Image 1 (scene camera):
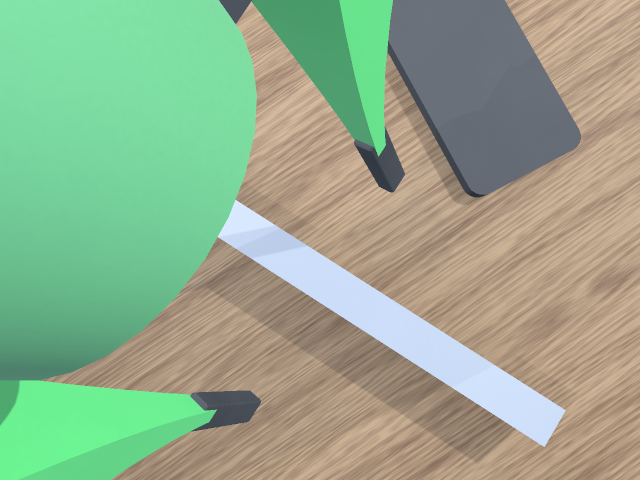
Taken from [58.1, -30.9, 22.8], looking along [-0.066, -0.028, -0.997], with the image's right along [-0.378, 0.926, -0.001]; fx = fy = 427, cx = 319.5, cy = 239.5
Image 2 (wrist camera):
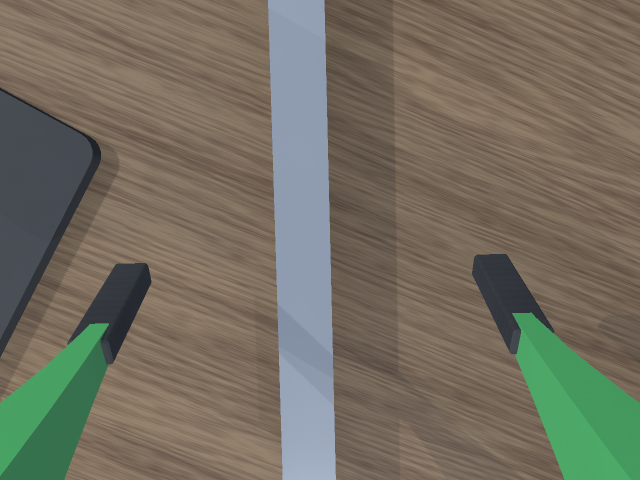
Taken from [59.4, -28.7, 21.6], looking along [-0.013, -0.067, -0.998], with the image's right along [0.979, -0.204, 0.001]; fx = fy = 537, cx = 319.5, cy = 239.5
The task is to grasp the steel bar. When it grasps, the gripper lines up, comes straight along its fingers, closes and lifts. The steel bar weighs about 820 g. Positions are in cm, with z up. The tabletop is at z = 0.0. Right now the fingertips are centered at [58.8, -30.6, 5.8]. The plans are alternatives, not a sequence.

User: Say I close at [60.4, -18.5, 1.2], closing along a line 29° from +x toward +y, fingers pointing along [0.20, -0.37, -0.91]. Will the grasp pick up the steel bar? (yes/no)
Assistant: no

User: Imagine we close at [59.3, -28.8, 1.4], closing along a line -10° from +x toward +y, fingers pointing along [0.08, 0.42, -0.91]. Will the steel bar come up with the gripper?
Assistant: Yes

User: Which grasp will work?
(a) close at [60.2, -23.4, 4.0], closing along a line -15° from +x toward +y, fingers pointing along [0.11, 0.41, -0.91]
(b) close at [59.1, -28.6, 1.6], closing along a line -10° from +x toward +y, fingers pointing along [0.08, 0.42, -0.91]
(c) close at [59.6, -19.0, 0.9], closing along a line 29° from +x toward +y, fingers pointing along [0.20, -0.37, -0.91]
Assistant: (b)

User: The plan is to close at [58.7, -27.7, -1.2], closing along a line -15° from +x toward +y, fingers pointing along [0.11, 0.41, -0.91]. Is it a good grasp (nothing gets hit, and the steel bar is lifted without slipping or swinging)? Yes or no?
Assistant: No

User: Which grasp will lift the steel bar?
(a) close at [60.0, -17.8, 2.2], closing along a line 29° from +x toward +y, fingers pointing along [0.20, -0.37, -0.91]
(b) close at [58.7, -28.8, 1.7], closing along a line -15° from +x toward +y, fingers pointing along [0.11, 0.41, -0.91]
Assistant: (b)

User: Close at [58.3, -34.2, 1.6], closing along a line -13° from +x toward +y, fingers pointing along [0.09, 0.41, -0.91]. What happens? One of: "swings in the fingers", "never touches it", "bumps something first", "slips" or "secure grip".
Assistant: swings in the fingers
